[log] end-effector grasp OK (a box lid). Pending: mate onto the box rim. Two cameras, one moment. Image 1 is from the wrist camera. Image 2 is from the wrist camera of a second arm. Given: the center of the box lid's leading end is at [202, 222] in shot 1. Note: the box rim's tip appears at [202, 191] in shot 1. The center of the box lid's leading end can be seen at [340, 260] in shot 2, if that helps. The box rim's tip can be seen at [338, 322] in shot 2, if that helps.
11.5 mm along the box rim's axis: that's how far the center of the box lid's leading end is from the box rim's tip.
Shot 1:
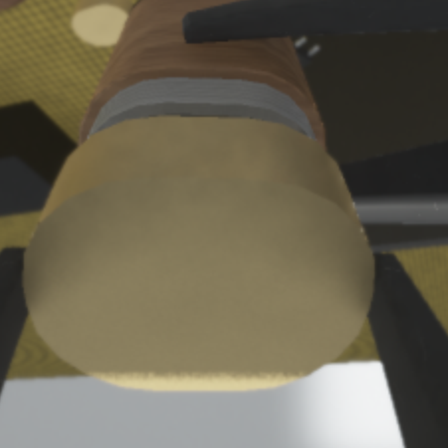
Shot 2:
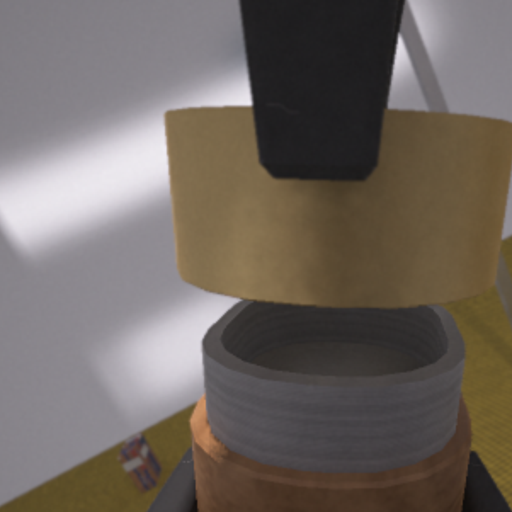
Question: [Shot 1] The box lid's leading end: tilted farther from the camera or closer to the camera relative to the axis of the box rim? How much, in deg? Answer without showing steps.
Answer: 0.0°
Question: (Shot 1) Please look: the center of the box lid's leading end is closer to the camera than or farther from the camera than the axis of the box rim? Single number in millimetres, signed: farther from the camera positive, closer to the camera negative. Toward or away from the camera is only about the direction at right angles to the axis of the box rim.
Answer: 0
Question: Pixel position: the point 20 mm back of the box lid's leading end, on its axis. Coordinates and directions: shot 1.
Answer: [200, 291]
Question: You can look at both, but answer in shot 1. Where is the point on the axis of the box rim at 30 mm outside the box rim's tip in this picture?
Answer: [199, 286]
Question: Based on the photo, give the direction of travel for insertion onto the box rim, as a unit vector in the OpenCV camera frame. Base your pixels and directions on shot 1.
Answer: [-0.03, -0.48, 0.88]
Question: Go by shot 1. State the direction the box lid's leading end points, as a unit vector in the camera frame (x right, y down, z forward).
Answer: [-0.03, -0.48, 0.88]
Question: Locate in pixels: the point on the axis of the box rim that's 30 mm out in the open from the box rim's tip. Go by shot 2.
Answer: [343, 146]
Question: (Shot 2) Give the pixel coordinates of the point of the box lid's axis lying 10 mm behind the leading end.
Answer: [342, 200]
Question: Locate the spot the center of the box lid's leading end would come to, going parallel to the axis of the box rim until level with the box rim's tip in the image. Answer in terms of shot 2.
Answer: [338, 322]
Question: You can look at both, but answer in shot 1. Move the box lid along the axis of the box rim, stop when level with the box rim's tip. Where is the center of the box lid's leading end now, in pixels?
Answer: [203, 191]
